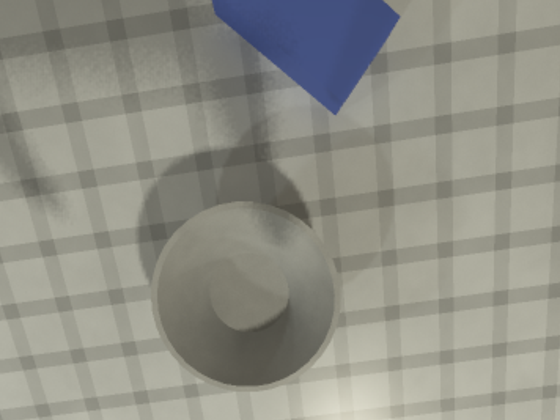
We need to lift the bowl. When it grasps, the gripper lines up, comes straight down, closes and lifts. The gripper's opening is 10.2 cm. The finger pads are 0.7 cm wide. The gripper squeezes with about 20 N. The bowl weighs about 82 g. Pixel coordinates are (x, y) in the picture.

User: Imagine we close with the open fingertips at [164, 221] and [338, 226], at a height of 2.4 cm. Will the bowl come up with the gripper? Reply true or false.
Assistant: false
